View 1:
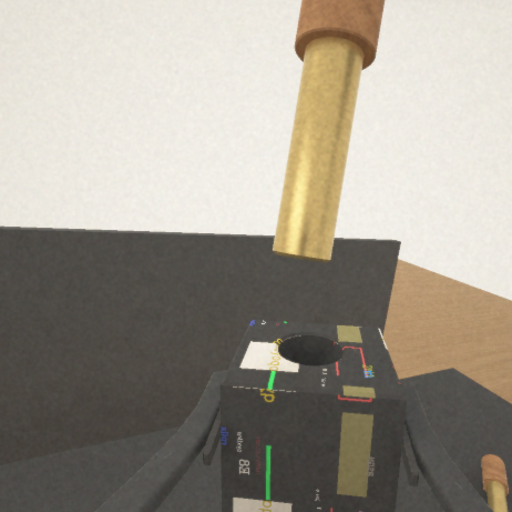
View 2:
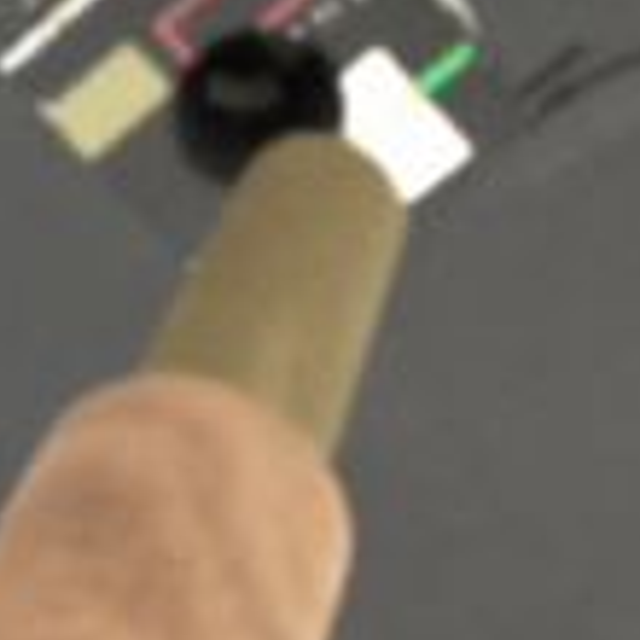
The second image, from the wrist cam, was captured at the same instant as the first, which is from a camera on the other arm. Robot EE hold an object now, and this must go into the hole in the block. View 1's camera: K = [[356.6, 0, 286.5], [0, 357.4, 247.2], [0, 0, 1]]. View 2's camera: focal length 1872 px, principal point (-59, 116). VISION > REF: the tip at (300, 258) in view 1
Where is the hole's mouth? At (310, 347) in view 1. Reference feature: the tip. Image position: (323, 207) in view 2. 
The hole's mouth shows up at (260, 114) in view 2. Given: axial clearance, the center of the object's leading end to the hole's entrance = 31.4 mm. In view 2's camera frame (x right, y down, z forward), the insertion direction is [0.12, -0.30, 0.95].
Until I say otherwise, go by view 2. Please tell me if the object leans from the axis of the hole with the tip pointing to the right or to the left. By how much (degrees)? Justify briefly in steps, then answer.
Tip at (323, 207)
50 mm back along its center line: (225, 430)
If it were straight, that would be at (366, 414)
The difference has a component of 141.8 px to the left
At about 11.94 px/mm, that's 141.8 / 11.94 = 11.9 mm
Its back end leans asin(11.9 / 50) = 14° that way, so its tip points to the right
Answer: Right, 14 degrees
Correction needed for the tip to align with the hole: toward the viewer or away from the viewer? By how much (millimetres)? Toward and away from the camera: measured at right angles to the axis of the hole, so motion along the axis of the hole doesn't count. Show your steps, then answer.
View 2: tip at (323, 207), hole at (260, 114)
View 1: tip at (300, 258), hole at (310, 347)
Let g be the gap along the axis, d the offset away from view 2's camera, and s the offset to the right in view 2
s ≈ 5.3 mm
In view 2 it looks 11.0 mm out along the axis: 0.3 g + 0.95 d - 0.03 s = 11.0
In view 1 it looks 26.3 mm out along the axis: 0.89 g + 0.24 d - 0.39 s = 26.3
Solving: g = 31.4 mm, d = 1.8 mm
Answer: Toward, 1.8 mm
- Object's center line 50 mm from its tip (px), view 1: (327, 98)
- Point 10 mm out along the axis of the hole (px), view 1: (311, 319)
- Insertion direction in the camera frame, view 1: [-0.03, 0.98, 0.20]
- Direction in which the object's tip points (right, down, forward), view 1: [-0.16, 0.99, 0.01]
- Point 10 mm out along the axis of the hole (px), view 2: (263, 139)
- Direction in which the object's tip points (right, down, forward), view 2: [0.34, -0.34, 0.87]
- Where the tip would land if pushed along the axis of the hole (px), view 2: (304, 119)
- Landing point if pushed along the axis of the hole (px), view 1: (297, 351)
